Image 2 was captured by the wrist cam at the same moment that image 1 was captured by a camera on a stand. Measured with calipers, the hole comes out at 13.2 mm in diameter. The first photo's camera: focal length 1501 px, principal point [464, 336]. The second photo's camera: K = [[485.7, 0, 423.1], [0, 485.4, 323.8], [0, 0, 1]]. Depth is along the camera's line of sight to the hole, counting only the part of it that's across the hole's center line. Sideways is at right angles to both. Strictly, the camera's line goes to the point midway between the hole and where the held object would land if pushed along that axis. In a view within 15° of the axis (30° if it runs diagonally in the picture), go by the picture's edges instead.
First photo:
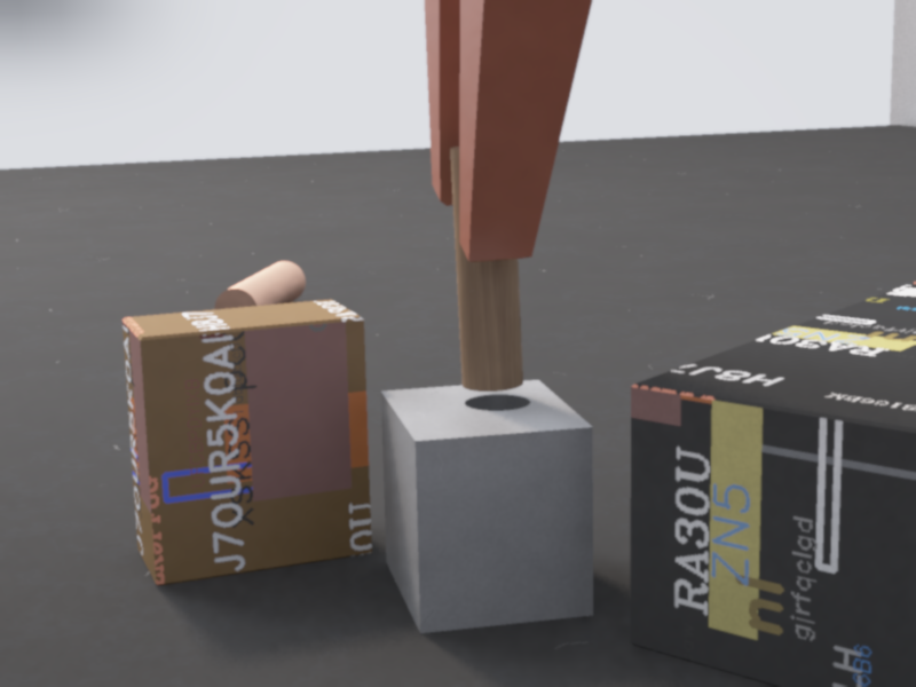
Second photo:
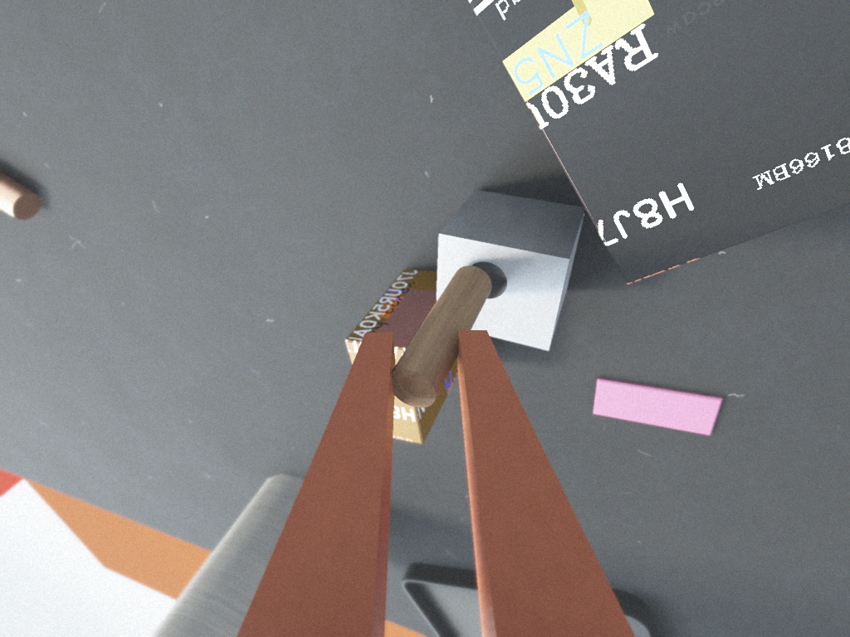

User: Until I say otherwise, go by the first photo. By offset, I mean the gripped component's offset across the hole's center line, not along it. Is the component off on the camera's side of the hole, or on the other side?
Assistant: the other side

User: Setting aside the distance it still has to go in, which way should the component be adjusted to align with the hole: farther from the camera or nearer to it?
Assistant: Nearer

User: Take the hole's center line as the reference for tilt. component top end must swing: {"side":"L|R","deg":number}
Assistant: {"side":"R","deg":2}

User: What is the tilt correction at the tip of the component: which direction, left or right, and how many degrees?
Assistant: Left, 2°

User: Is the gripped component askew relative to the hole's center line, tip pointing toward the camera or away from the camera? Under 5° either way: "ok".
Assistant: ok
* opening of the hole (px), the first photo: [497, 402]
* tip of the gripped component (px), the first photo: [492, 384]
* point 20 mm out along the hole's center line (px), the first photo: [495, 303]
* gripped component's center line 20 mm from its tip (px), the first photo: [488, 286]
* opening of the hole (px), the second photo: [486, 280]
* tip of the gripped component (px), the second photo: [472, 283]
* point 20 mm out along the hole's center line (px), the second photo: [466, 316]
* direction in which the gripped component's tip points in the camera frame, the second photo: [0.37, -0.58, 0.72]
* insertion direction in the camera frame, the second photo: [0.37, -0.56, 0.74]
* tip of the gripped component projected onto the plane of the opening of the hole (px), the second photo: [475, 278]
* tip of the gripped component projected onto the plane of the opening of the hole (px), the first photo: [493, 398]

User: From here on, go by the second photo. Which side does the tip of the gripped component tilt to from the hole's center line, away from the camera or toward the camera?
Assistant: toward

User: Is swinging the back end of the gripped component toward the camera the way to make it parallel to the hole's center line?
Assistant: yes
